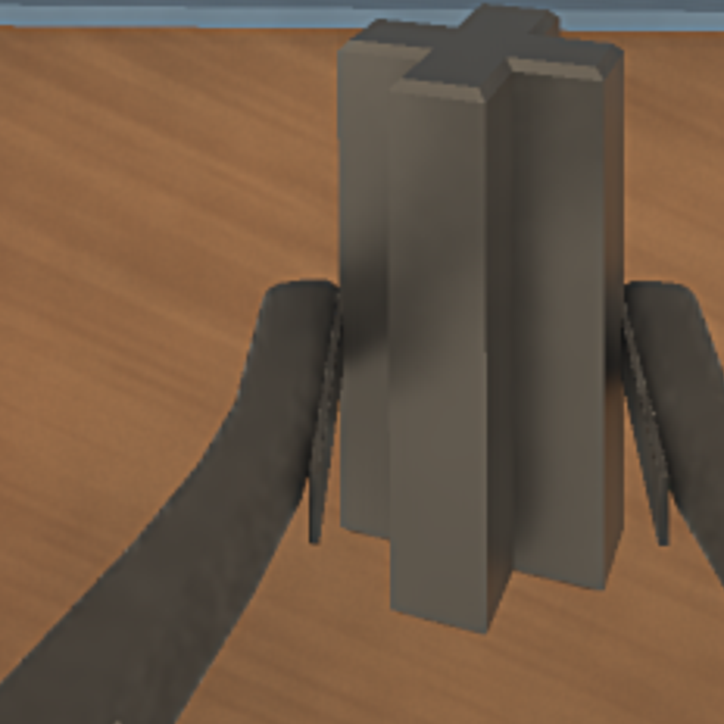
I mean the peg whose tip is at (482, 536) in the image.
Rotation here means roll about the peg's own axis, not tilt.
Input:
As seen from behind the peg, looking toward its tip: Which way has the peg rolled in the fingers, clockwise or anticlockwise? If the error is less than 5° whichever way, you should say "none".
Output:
clockwise
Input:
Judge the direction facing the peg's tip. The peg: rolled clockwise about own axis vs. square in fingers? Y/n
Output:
no
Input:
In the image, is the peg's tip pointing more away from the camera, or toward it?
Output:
away
